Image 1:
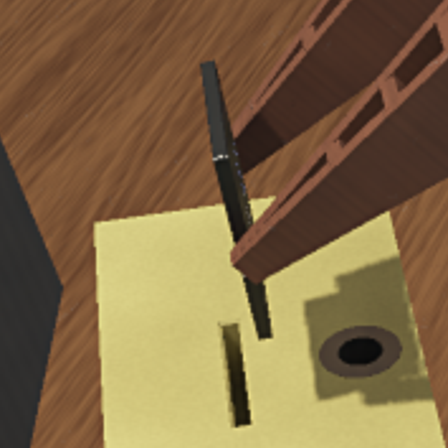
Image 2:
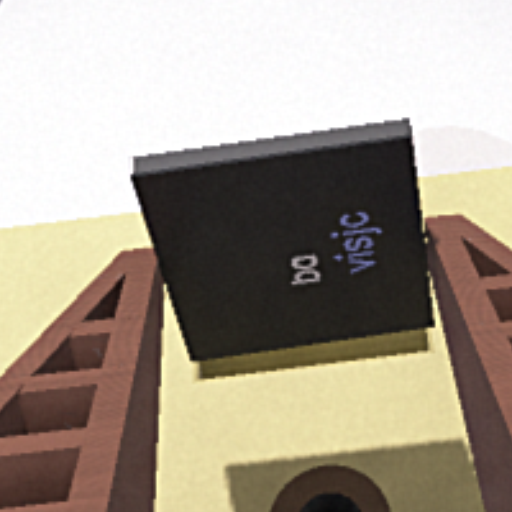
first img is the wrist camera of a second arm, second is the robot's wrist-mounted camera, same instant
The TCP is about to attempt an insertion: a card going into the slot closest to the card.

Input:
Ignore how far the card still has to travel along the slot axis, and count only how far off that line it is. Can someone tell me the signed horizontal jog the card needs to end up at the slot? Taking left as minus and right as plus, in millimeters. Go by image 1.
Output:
-4.9 mm

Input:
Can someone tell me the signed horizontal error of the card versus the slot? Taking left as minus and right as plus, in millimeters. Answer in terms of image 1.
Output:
+4.9 mm

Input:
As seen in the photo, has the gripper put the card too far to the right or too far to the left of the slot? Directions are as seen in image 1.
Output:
It has put it too far to the right.

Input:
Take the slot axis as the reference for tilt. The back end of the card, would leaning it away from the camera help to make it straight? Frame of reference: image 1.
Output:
Yes

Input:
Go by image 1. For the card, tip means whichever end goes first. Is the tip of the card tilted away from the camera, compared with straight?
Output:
Yes

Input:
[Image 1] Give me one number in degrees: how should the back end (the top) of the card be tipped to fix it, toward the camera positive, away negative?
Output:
-2°

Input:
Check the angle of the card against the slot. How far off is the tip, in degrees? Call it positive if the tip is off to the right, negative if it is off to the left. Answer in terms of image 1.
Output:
+5°

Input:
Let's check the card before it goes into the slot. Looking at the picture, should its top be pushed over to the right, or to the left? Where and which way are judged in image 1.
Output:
Right

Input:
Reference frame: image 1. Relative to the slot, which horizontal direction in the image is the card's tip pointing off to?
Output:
Right
